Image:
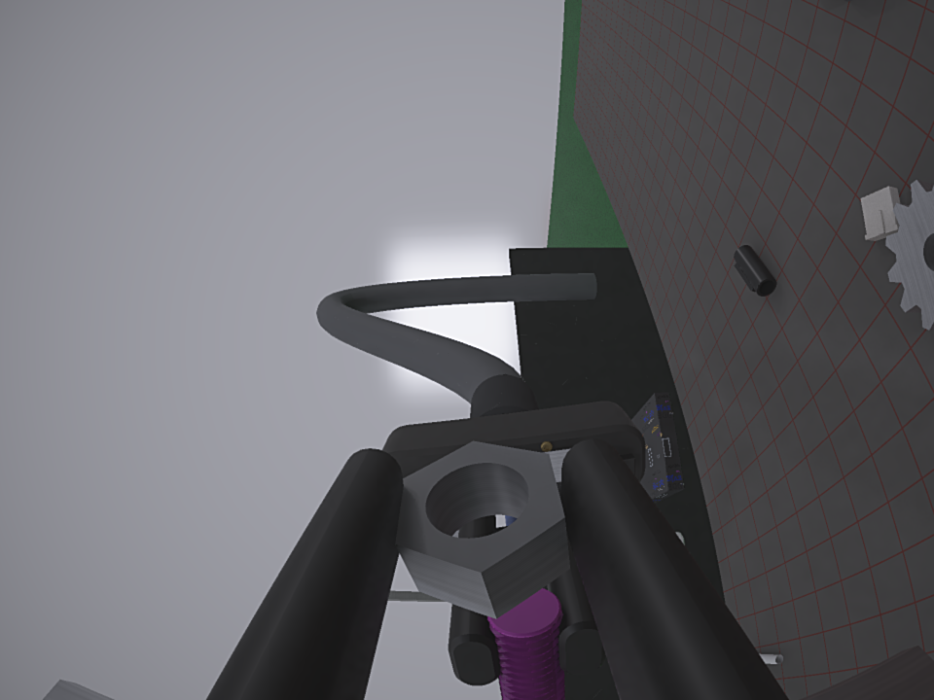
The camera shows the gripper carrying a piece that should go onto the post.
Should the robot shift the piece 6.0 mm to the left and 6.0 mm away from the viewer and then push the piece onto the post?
No. That move goes the wrong way. Swing the piece's back end 4 degrees to the right and 14 degrees away from the viewer, pivoting on its leading end. Move the piece 6.0 mm to the right and 6.0 mm away from the viewer. Then push it straight on.
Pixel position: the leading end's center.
(491, 549)
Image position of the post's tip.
(524, 608)
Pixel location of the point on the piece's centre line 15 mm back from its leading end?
(478, 504)
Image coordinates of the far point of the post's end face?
(520, 586)
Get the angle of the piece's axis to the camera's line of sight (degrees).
39 degrees
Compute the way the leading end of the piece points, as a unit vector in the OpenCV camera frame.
[0.20, 0.87, 0.44]
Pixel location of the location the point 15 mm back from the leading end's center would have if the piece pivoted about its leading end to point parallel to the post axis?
(482, 492)
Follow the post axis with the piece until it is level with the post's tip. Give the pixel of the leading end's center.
(502, 627)
